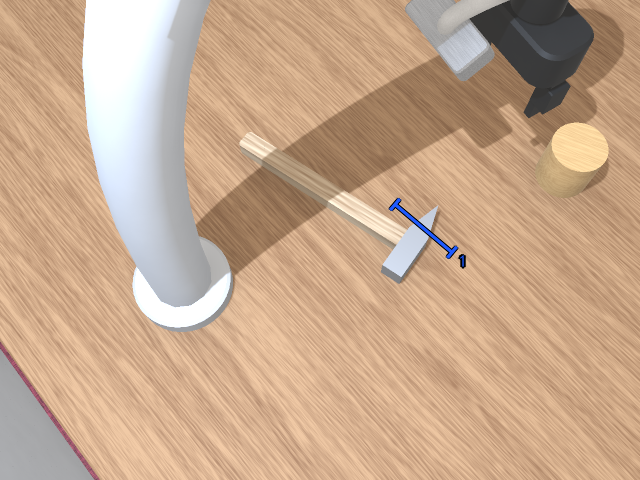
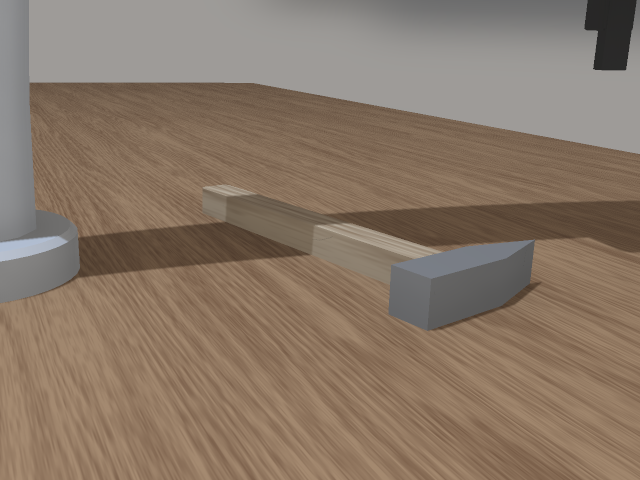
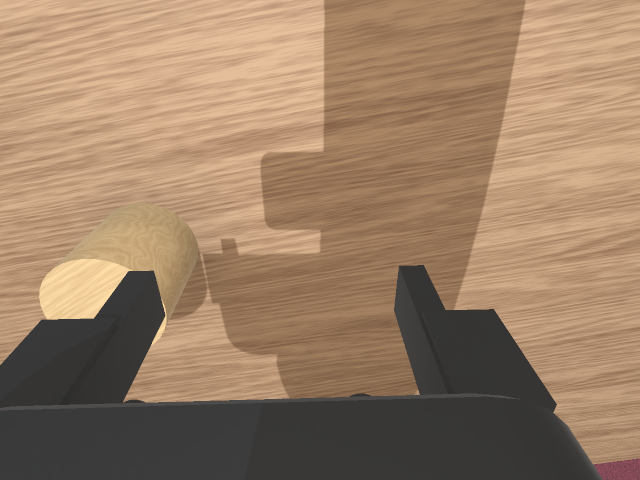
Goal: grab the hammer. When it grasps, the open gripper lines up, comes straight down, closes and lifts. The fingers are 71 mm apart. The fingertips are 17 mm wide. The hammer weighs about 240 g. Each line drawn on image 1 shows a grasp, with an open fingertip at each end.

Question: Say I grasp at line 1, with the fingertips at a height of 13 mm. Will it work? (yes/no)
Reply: yes
